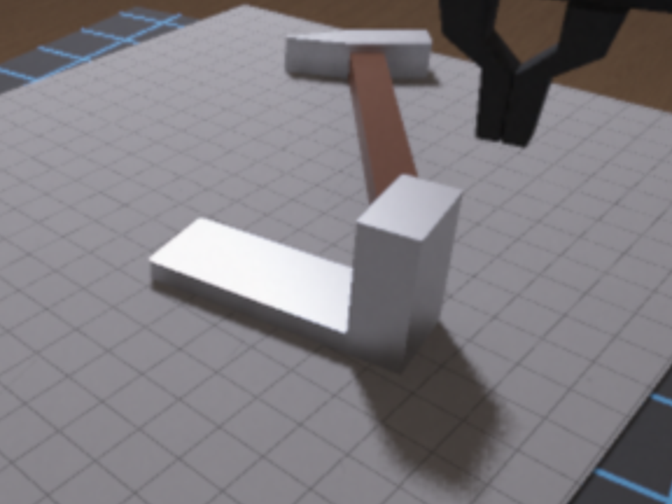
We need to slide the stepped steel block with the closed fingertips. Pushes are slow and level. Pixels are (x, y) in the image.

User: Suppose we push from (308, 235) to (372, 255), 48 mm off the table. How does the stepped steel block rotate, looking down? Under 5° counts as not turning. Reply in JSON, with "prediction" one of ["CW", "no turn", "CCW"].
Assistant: {"prediction": "CCW"}
